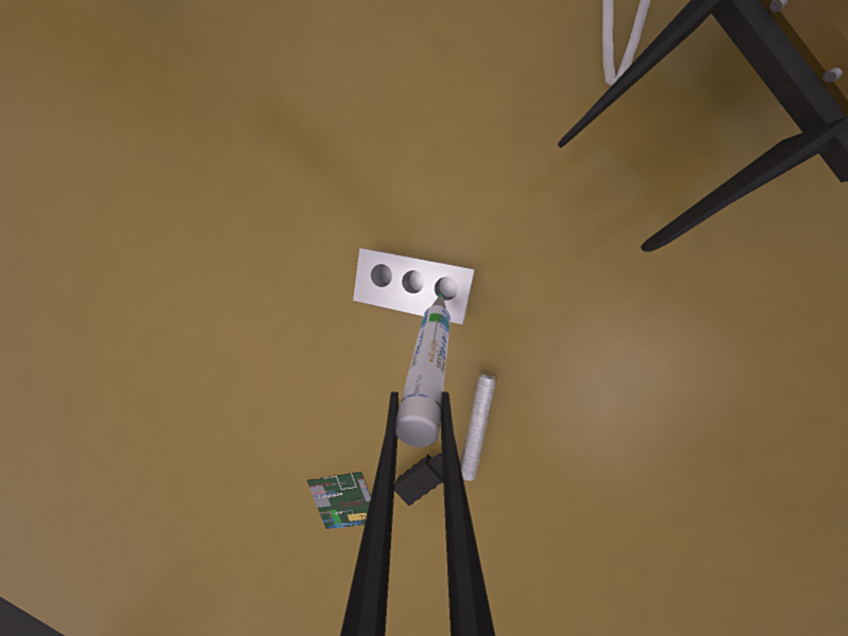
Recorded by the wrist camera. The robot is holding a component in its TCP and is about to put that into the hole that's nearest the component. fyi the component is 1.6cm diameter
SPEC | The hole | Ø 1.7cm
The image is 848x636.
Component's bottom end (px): [441, 294]
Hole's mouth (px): [445, 288]
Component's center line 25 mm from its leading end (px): [437, 312]
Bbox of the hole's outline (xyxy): [434, 276, 457, 300]
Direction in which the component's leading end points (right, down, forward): [0.13, -0.50, 0.86]
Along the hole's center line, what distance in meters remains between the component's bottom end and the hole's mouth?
Unclear from nearly end-on: roughly 0.0000 to 0.0170 m. A look from the side would help.
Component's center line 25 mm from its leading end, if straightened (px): [434, 298]
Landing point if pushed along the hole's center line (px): [443, 293]
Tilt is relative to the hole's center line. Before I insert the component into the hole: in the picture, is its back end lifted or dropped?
Dropped
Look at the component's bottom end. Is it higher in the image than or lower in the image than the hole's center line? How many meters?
0.0031 m lower
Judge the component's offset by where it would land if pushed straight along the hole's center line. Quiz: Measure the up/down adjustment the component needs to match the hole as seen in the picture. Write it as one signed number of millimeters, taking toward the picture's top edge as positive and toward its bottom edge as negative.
+3.1 mm
